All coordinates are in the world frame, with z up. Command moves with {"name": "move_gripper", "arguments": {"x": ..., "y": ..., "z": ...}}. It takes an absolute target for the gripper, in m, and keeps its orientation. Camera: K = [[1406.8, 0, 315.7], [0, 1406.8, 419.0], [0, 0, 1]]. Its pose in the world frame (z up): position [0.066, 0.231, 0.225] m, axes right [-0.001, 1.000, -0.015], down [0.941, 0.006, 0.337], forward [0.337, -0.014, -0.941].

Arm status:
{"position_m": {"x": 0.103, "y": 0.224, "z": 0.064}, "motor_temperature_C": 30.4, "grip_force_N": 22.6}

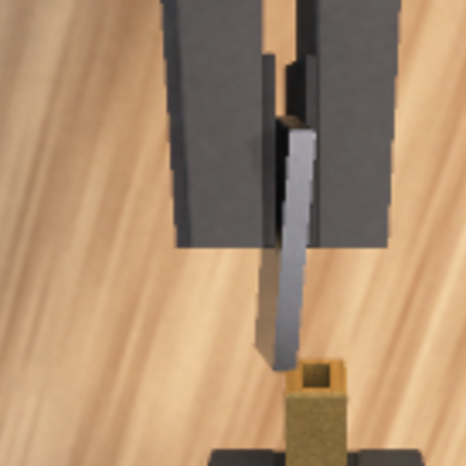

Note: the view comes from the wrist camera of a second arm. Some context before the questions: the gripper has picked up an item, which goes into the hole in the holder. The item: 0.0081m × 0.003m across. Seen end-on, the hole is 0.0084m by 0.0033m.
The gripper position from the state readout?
{"x": 0.103, "y": 0.224, "z": 0.064}

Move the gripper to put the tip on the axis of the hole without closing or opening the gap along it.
{"name": "move_gripper", "arguments": {"x": 0.103, "y": 0.229, "z": 0.060}}

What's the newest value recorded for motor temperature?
30.4 C
